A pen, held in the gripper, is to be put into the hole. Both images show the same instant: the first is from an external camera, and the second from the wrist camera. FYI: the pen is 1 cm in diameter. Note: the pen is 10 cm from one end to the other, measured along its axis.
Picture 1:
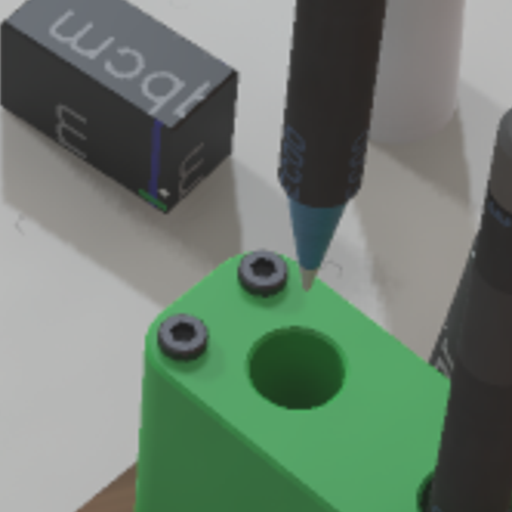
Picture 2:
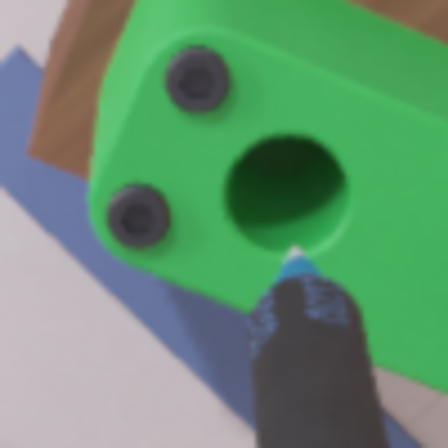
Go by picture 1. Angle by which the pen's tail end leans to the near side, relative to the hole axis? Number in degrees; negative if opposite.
0
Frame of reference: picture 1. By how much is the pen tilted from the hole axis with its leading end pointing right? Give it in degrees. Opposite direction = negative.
0
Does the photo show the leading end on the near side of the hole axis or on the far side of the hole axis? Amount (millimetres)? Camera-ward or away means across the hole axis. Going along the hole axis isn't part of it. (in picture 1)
Near side, 0.4 mm
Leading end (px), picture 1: x=306, y=287
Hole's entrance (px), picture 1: x=297, y=368
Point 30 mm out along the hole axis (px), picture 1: x=315, y=217
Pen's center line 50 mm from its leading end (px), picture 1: x=340, y=7
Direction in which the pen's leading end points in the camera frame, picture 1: [-0.03, 0.59, 0.81]
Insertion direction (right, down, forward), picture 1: [-0.03, 0.59, 0.81]
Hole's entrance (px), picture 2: x=288, y=197
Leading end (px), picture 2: x=295, y=253
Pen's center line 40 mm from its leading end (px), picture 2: x=317, y=408
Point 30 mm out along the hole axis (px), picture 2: x=301, y=293
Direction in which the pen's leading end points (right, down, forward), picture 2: [0.00, -0.43, 0.90]
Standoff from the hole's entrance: 17.0 mm
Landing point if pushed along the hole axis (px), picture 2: x=288, y=201
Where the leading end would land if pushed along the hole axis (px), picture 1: x=296, y=370
